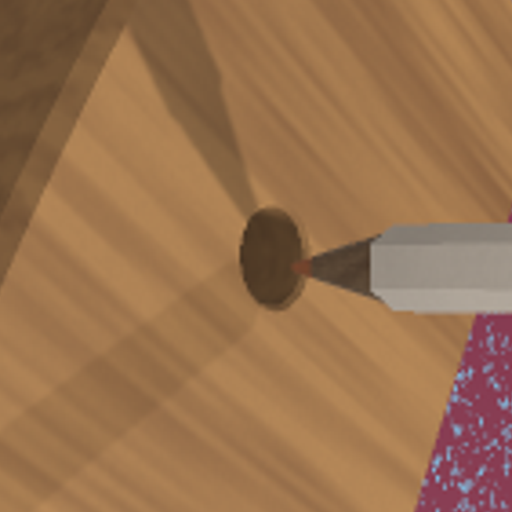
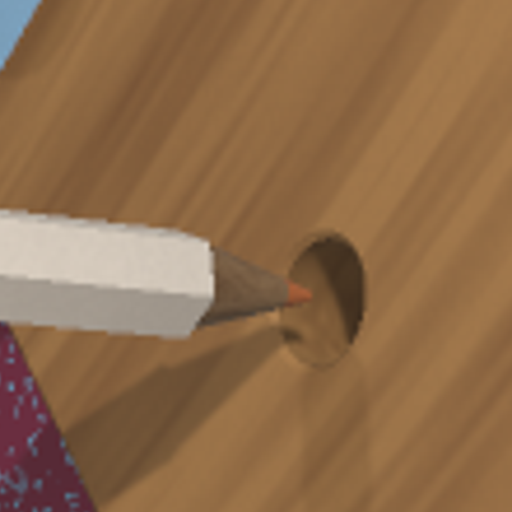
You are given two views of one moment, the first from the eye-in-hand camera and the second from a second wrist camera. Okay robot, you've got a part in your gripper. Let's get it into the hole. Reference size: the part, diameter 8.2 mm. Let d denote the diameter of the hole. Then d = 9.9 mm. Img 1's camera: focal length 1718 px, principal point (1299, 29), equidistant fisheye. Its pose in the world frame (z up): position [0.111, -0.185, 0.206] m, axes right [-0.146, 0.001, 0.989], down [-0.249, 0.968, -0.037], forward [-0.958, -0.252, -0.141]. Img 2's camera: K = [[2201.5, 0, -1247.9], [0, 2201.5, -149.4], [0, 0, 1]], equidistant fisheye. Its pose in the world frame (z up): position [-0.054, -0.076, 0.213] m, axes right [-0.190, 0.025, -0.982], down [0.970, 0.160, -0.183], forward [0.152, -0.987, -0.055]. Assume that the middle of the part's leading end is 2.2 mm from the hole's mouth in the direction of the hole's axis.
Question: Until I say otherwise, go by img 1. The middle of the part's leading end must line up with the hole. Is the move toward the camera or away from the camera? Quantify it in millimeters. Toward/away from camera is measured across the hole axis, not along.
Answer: toward, 0.4 mm
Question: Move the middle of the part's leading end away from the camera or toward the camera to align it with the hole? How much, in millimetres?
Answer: toward, 0.4 mm
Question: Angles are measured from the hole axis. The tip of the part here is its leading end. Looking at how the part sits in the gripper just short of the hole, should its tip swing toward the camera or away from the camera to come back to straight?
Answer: Its tip should swing 2° toward the camera.
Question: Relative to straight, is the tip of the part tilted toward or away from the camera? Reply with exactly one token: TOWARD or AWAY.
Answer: AWAY
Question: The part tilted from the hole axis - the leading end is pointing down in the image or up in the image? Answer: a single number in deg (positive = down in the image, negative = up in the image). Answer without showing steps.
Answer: 1
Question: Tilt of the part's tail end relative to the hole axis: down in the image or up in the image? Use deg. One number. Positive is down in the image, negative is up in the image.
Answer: -1
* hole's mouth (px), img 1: (275, 256)
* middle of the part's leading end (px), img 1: (294, 267)
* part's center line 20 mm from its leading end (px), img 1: (443, 267)
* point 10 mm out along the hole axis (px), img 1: (348, 258)
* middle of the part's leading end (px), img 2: (308, 296)
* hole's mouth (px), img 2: (317, 301)
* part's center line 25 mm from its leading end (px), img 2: (65, 272)
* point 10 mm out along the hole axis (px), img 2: (229, 290)
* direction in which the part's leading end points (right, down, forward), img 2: [0.99, 0.16, 0.03]
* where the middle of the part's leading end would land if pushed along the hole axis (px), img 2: (327, 299)
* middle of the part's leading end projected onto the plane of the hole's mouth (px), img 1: (278, 266)
